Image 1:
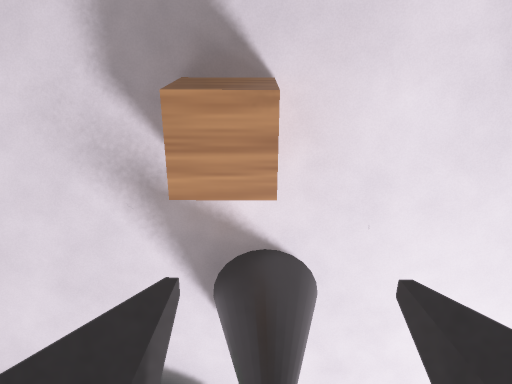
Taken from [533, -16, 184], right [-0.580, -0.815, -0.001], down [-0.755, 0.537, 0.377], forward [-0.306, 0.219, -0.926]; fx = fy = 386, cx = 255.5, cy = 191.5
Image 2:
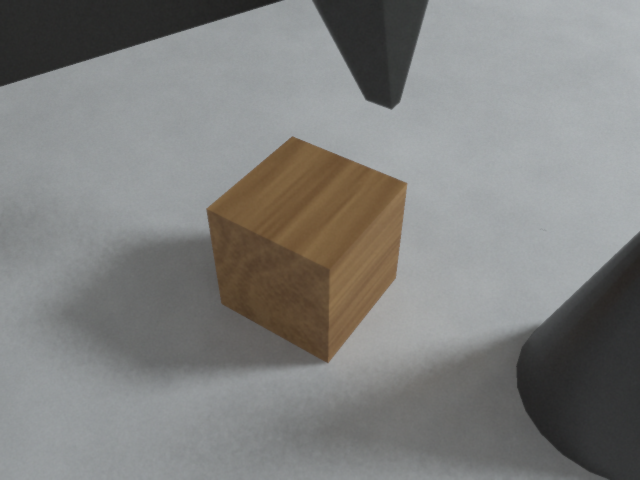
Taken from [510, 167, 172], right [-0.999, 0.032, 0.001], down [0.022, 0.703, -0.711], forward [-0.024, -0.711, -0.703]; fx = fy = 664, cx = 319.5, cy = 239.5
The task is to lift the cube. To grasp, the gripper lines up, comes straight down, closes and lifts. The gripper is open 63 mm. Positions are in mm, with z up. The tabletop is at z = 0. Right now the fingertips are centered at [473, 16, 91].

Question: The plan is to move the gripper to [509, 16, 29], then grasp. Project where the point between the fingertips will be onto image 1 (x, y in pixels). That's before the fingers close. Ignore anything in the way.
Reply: [226, 135]

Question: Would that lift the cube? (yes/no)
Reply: yes

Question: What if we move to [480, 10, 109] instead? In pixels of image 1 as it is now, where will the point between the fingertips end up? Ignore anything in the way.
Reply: [296, 300]

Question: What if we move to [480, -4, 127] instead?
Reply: [372, 324]

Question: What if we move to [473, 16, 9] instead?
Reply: [275, 184]
